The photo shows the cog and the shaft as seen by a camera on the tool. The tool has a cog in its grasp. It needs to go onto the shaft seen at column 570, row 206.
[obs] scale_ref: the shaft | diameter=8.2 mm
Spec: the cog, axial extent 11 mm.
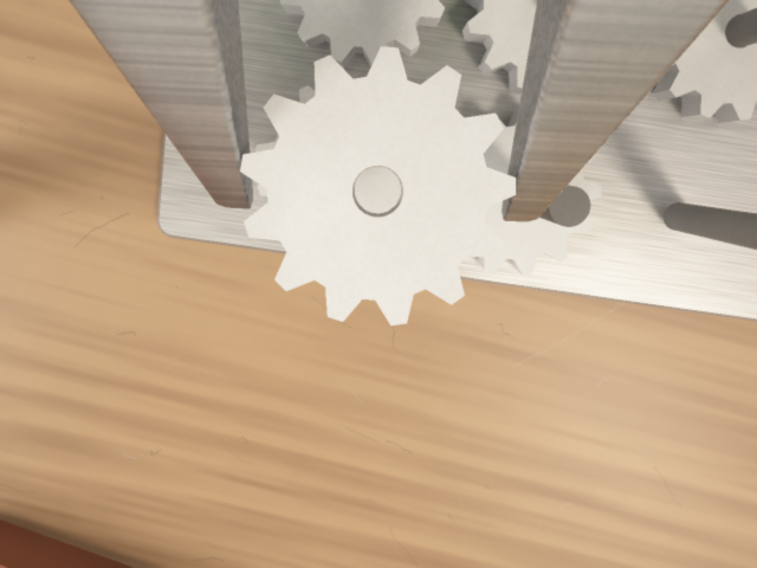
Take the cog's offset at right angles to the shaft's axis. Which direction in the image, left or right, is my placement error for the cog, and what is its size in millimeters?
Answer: Left, 38 mm

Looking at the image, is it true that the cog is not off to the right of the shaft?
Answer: Yes

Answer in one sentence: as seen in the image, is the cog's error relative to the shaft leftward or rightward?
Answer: Its error is leftward.

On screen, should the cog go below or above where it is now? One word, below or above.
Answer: below

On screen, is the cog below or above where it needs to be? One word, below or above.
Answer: above
